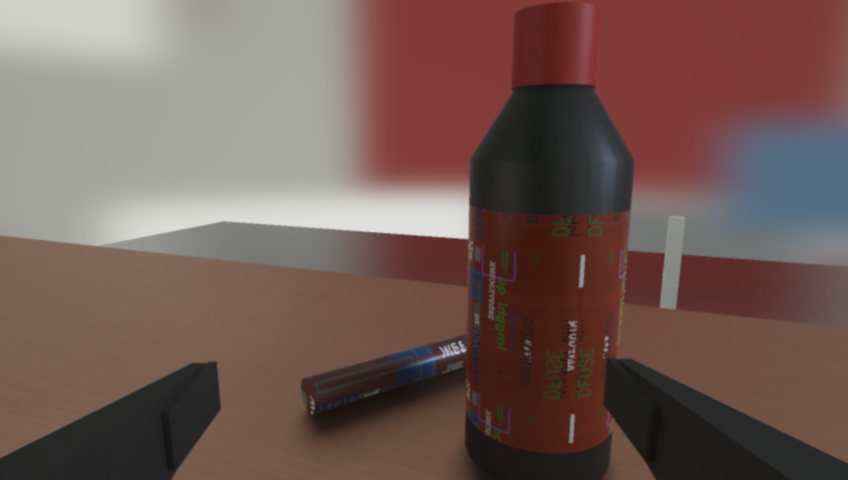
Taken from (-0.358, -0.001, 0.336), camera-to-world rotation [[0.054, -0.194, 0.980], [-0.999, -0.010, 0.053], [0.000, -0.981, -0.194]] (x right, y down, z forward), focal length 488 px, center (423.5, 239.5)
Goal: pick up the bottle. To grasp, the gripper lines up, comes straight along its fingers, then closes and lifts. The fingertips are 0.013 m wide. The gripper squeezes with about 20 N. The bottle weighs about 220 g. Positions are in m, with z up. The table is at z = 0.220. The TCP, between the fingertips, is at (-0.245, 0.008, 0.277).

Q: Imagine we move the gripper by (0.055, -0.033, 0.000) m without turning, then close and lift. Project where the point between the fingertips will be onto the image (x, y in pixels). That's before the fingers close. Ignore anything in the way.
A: (517, 310)

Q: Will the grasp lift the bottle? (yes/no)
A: yes

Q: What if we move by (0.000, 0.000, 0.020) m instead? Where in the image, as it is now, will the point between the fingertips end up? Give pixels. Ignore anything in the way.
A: (413, 307)

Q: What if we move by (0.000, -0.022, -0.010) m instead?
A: (499, 421)

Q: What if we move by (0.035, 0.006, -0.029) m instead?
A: (403, 410)

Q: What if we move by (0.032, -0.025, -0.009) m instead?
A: (499, 361)
